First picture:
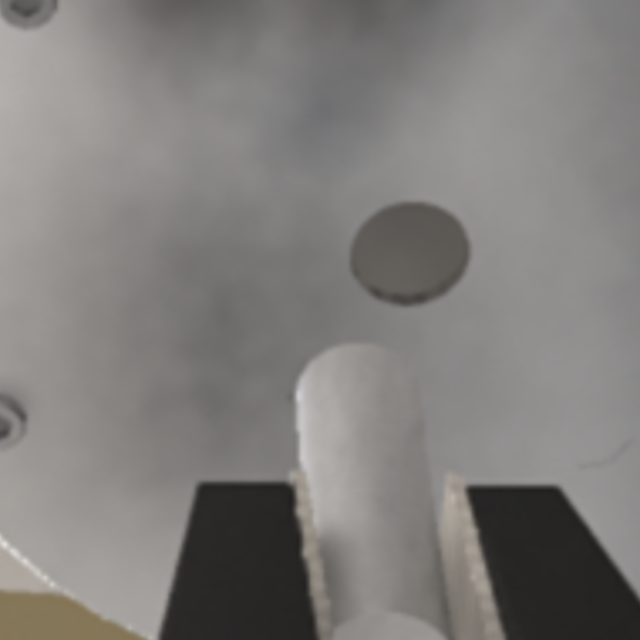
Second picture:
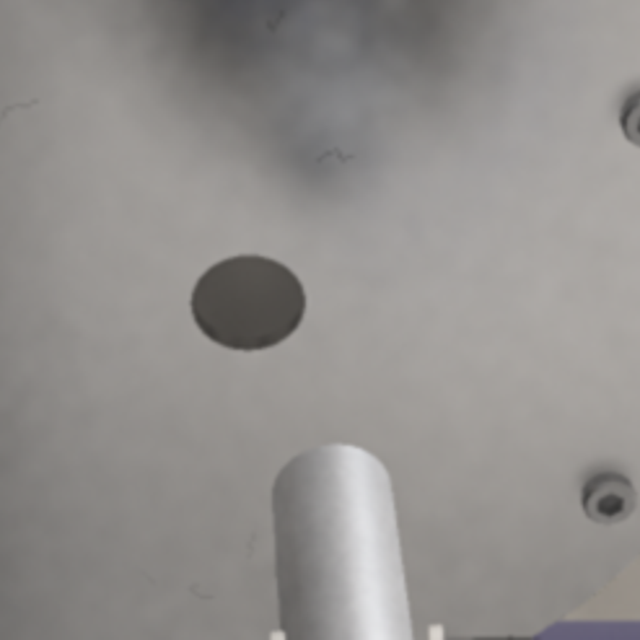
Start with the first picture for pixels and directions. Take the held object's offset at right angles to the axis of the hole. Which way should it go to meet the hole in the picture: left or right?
Right
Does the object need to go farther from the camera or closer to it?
Farther from the camera, by 2.5 mm.
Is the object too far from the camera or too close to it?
Too close to the camera, by 2.5 mm.
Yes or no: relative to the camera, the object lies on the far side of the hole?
No
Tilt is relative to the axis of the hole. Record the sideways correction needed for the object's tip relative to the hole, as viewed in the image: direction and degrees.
Left, 2°
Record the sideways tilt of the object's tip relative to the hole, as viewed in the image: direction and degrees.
Right, 2°
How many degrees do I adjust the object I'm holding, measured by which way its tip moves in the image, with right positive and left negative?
-2°
